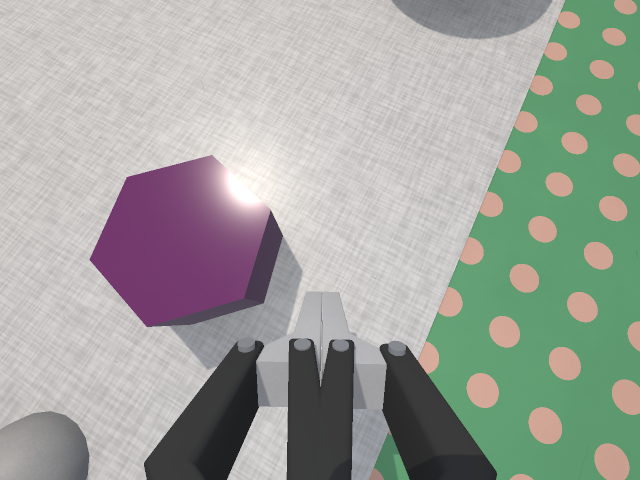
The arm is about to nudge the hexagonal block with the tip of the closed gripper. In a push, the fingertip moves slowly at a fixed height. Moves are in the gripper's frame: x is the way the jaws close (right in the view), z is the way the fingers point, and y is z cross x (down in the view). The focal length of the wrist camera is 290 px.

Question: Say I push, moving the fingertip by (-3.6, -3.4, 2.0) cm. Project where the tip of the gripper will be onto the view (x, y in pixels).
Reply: (243, 215)

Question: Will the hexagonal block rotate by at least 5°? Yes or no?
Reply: Yes

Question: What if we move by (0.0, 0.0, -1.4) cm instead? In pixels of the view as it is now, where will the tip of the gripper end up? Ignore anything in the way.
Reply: (321, 327)

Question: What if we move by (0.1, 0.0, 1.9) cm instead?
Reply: (324, 288)
